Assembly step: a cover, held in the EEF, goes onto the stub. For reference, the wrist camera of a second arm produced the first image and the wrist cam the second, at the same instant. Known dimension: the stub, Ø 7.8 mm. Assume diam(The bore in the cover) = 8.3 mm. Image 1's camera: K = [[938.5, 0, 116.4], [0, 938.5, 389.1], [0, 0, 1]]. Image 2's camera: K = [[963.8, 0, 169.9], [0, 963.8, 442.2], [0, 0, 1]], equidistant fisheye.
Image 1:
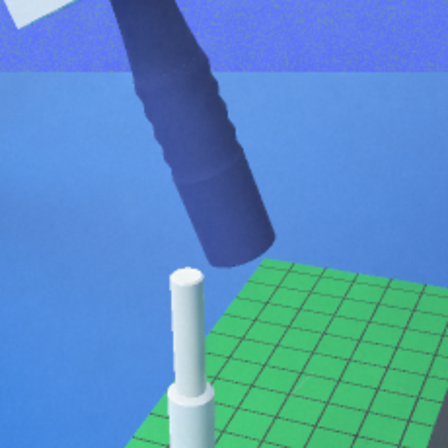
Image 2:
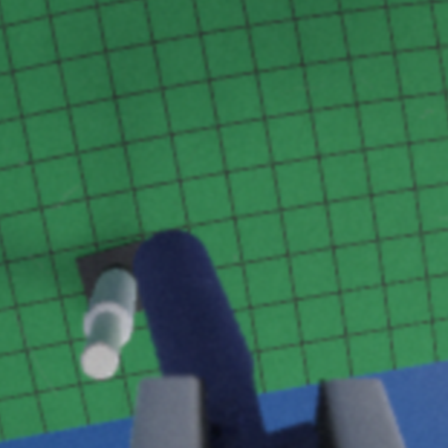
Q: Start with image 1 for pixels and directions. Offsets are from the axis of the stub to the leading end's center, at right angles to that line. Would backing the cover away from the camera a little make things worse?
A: No
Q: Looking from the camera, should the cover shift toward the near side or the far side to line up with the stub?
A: Far side
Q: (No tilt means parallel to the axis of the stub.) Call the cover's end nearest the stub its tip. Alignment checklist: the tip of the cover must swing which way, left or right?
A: left
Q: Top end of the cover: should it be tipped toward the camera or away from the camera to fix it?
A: toward
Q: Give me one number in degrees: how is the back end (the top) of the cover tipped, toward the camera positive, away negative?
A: -3°
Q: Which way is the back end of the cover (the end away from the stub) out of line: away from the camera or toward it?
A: Away from the camera
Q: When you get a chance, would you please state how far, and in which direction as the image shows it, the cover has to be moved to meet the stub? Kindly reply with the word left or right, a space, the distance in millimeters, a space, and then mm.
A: left 12.0 mm
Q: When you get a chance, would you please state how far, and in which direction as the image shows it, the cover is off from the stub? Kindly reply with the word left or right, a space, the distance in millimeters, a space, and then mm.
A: right 12.0 mm
